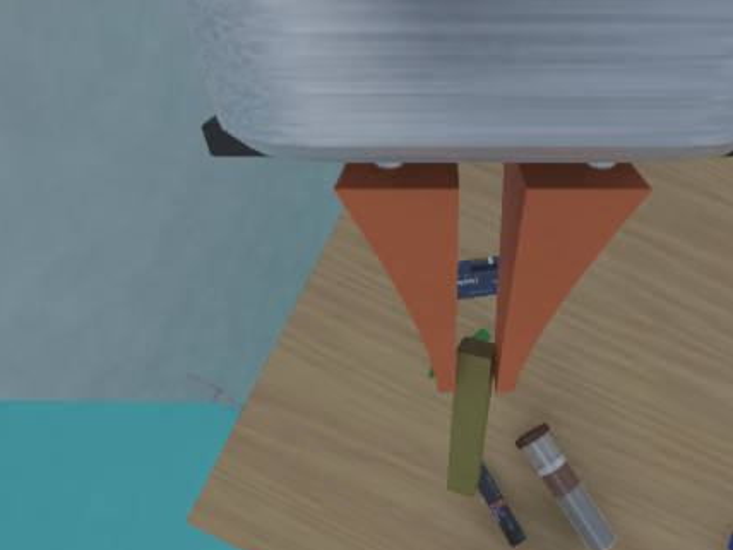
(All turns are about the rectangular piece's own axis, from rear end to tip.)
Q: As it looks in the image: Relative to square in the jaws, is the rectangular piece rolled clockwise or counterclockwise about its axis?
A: Clockwise
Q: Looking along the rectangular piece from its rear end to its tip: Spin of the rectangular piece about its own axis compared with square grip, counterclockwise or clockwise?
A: Clockwise
